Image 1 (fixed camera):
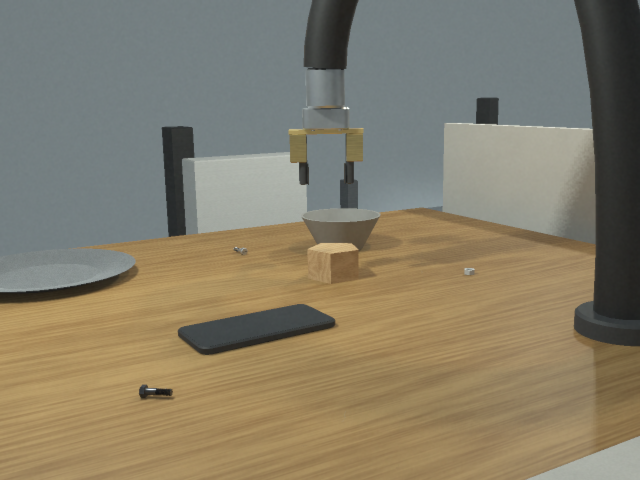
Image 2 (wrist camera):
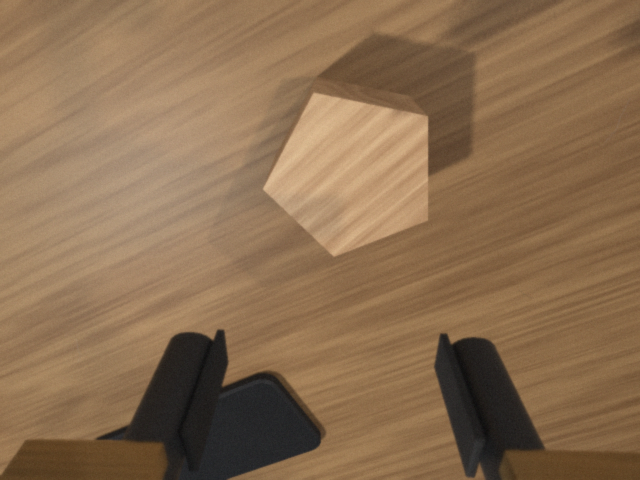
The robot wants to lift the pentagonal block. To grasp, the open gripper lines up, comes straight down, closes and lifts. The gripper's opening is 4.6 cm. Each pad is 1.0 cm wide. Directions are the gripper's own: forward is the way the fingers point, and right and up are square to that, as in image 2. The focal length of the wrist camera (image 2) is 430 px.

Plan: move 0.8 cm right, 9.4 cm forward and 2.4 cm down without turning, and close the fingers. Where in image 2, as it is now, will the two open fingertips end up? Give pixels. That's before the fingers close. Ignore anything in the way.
(295, 240) and (400, 241)

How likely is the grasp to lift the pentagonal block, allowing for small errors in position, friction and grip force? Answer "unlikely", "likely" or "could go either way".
unlikely

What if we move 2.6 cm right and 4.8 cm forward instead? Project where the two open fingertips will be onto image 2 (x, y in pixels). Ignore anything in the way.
(338, 242) and (484, 245)

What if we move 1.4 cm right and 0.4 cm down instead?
(289, 359) and (495, 363)

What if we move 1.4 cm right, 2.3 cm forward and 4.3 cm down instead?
(300, 399) and (447, 402)
